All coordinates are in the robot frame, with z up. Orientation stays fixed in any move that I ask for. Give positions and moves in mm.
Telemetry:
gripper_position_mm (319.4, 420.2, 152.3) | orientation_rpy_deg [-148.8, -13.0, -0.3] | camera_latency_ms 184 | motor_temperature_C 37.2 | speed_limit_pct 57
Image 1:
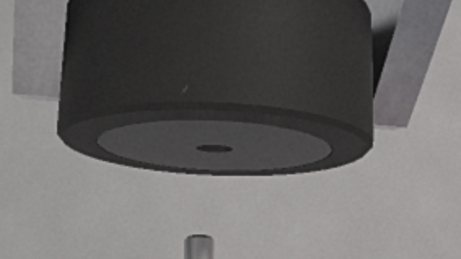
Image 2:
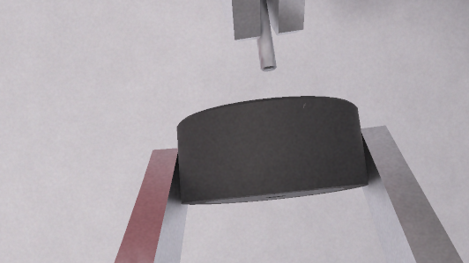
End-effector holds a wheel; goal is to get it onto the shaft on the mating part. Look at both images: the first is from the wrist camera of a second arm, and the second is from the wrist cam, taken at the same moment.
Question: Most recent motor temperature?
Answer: 37.2 C
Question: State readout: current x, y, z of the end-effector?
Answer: (319.4, 420.2, 152.3)
